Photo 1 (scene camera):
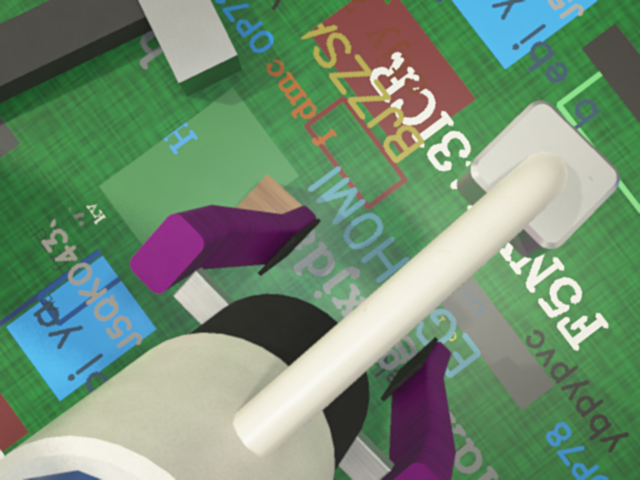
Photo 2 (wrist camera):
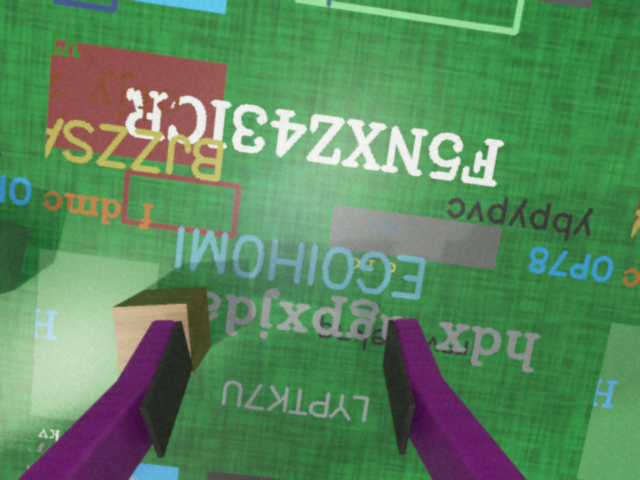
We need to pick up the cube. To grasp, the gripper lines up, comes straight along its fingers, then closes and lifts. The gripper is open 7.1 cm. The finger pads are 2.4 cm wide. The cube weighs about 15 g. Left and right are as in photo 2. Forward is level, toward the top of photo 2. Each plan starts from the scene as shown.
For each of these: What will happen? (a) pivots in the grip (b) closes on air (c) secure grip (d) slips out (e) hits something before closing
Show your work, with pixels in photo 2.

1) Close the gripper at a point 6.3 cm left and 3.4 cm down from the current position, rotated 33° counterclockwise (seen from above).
Open fingertips: [86, 357] and [217, 273]
Their height above the table: 1.0 cm
Way in: clear.
The fingers overlap it by 2.7 cm from their tips.
Width at the pads: 3.9 cm
Once gripped, the pads press on it head-on.
Weight: about 15 g
Center of mass: [166, 328]
The pads can hold that.
Answer: c

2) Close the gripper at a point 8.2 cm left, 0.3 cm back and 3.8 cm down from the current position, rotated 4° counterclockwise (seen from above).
Open fingertips: [33, 326] and [190, 314]
Their height above the table: 0.6 cm
Way in: a finger hits the cube at [192, 374].
Answer: e

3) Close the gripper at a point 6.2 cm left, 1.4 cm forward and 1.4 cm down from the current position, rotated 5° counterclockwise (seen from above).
Open fingertips: [40, 304] and [221, 287]
Their height above the table: 3.0 cm
Way in: clear.
The fingers overlap it by 0.5 cm from their tips.
Width at the pads: 2.9 cm
Once gripped, the pads press on it head-on.
Weight: about 15 g
Center of mass: [166, 328]
The pads can hold that.
Answer: c

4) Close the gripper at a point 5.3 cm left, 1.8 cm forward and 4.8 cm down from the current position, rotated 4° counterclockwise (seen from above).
Open fingertips: [106, 276] and [255, 265]
Their height above the table: -0.4 cm
Way in: a finger hits the table at [87, 310].
Answer: e
